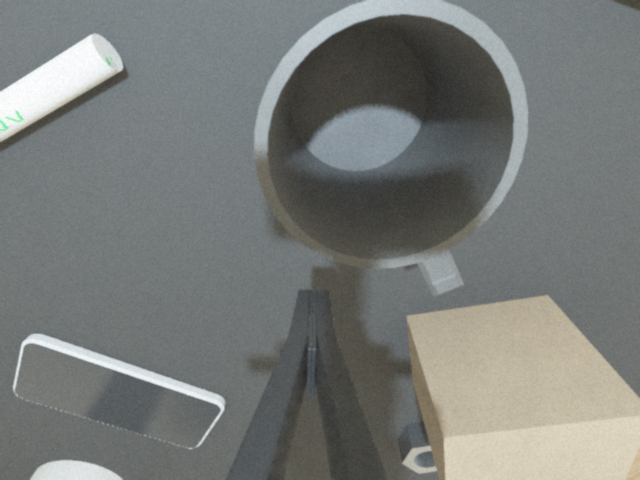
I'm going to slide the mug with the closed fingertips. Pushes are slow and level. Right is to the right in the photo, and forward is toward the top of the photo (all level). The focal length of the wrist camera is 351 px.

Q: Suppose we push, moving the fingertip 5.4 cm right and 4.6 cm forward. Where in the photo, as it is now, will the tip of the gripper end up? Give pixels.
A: [471, 209]

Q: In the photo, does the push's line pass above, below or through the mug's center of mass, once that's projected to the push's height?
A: Below it

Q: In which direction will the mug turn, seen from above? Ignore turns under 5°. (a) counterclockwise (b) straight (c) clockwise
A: a

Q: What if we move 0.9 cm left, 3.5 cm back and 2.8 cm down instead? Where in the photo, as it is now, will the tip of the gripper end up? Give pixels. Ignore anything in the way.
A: [298, 328]

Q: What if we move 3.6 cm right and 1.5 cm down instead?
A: [395, 291]

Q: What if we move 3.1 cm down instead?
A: [314, 270]

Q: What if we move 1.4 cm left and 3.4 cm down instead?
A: [285, 266]
